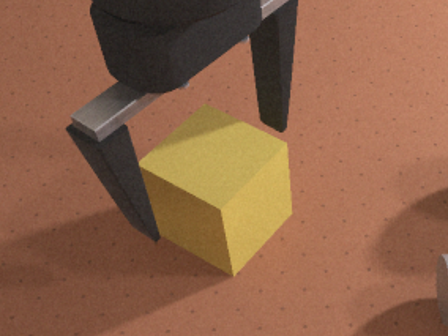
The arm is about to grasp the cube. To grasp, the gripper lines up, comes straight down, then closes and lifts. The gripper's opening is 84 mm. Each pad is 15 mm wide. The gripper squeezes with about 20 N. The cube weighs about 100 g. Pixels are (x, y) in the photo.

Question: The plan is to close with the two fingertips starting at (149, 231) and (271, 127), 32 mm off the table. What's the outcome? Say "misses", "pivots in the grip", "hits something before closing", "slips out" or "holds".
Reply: holds
